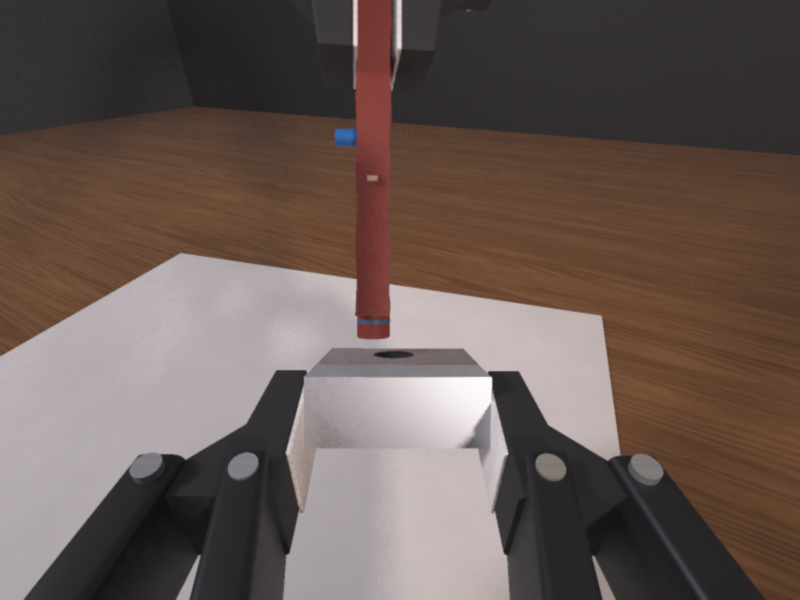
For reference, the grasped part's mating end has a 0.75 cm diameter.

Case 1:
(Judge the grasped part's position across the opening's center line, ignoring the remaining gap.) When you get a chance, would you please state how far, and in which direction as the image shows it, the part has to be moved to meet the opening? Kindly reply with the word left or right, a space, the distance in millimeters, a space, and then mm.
right 4.6 mm
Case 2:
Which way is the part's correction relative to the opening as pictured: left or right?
Right
